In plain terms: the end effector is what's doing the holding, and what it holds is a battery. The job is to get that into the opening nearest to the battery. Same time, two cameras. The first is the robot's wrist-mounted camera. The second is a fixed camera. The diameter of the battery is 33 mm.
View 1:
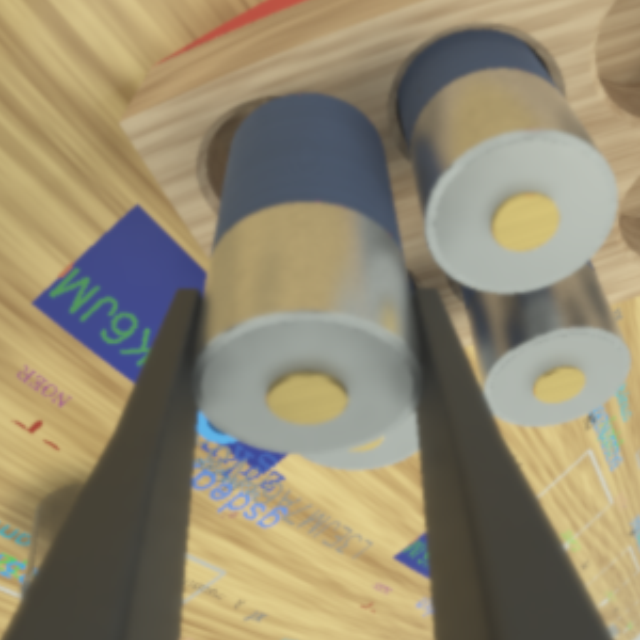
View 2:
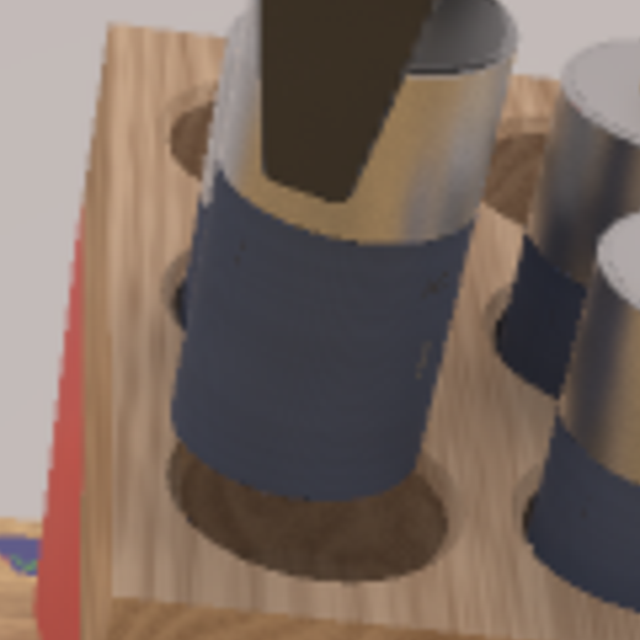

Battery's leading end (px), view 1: (307, 161)
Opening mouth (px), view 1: (282, 174)
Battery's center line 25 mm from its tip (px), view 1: (307, 234)
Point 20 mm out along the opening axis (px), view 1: (276, 229)
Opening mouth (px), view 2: (316, 492)
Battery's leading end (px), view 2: (294, 431)
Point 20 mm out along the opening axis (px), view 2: (342, 362)
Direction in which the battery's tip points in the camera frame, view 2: [-0.18, 0.80, 0.57]
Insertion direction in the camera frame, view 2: [-0.16, 0.79, 0.60]
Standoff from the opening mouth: 4.0 mm
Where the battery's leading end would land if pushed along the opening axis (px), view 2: (289, 457)
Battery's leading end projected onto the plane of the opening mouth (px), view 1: (307, 152)

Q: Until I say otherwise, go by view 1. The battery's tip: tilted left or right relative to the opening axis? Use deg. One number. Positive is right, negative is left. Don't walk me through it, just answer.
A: -2

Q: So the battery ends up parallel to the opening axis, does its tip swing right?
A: Yes

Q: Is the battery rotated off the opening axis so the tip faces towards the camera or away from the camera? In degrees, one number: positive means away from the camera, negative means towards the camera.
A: 0

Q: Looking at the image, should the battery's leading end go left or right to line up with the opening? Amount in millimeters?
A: 5.1 mm left

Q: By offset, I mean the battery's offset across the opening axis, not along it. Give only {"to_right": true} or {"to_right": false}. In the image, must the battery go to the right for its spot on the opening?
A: {"to_right": false}

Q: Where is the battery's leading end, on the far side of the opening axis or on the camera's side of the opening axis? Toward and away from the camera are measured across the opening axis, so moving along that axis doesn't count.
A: Camera's side

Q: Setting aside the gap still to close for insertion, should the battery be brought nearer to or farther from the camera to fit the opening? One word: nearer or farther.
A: farther
